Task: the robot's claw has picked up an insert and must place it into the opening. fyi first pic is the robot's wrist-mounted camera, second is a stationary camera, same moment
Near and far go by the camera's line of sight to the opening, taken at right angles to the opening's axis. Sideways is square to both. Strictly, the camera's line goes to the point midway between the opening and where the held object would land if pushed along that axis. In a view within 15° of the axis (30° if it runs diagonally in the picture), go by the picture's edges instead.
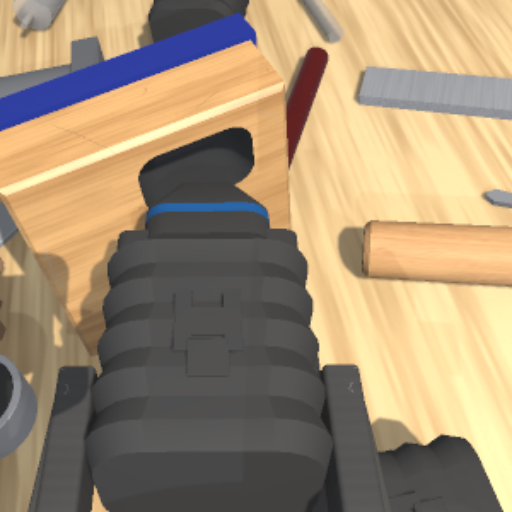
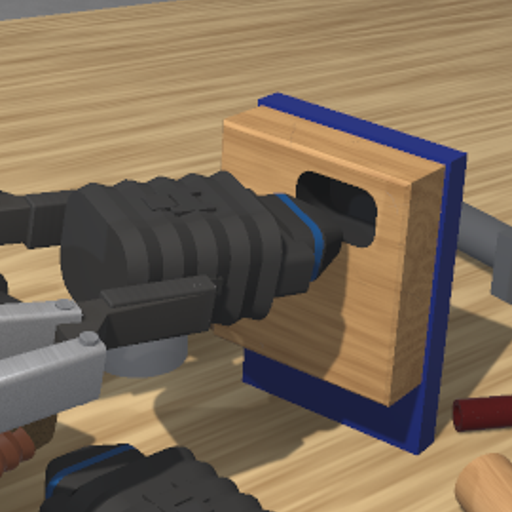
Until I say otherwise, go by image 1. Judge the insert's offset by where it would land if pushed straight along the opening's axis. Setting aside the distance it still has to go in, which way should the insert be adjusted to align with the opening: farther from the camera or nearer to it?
Nearer
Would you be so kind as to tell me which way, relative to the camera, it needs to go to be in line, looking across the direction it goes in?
Toward the camera
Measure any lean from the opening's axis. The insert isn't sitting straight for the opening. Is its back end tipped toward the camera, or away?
Toward
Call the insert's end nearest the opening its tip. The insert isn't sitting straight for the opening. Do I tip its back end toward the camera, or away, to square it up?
Away
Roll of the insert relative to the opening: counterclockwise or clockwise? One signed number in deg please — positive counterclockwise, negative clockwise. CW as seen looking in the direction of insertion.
-8
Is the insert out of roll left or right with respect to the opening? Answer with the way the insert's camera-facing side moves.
right
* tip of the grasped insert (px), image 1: (207,196)
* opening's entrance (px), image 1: (198,170)
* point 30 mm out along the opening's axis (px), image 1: (247,253)
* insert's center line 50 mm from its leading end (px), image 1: (208,362)
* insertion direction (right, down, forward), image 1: [-0.38, -0.69, 0.61]
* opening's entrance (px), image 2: (335,209)
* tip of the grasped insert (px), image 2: (328,232)
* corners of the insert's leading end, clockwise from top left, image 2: (318,206), (344,231), (338,258), (312,233)
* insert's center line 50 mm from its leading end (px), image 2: (181,252)
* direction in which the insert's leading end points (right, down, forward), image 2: [0.73, -0.09, 0.68]
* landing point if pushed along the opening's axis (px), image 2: (334,229)
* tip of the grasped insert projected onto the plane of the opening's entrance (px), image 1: (202,188)
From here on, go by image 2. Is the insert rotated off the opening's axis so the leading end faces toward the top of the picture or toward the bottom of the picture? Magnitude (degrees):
down, 16°
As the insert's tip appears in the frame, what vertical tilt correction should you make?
Tip tilted up
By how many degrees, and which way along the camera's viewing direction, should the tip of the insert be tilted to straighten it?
15° away from the camera
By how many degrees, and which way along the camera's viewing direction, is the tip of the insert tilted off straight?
15° toward the camera
